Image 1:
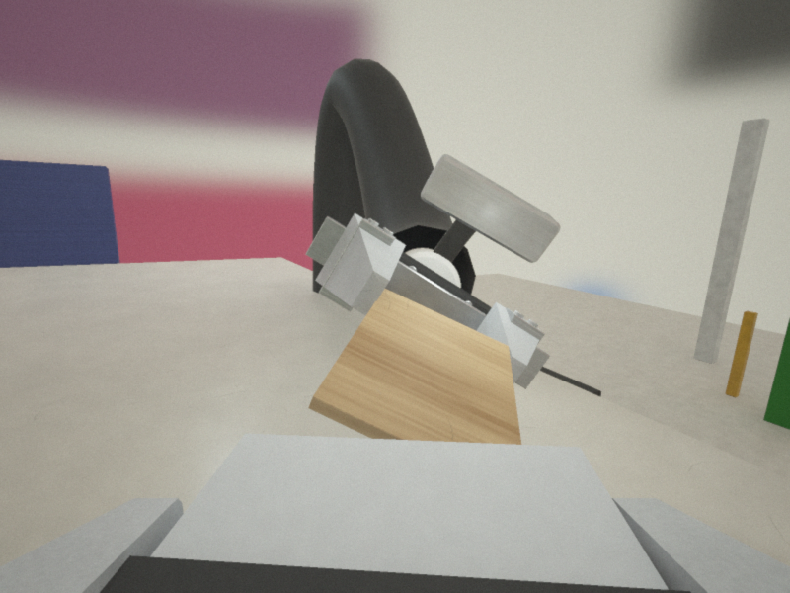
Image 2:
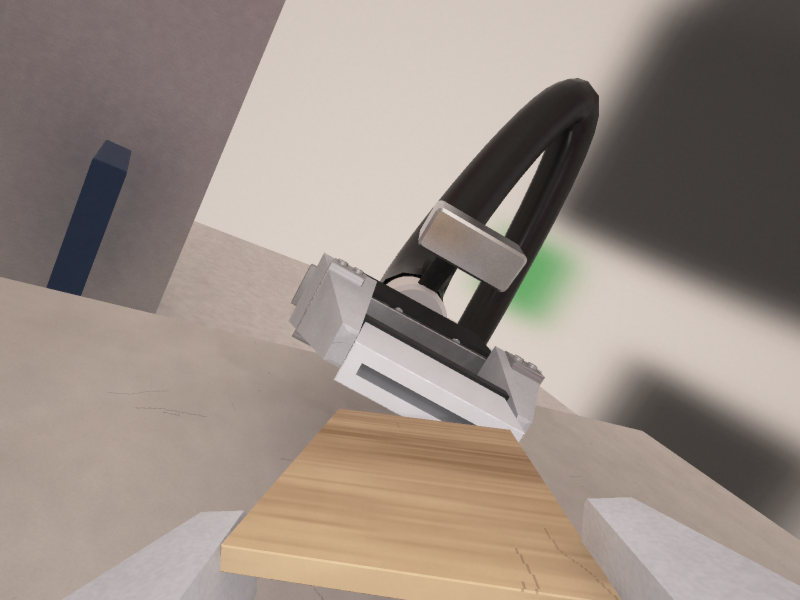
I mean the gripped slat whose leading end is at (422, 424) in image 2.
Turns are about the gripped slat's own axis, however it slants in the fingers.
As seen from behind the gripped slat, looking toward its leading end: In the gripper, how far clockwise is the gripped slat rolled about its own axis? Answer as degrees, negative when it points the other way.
8
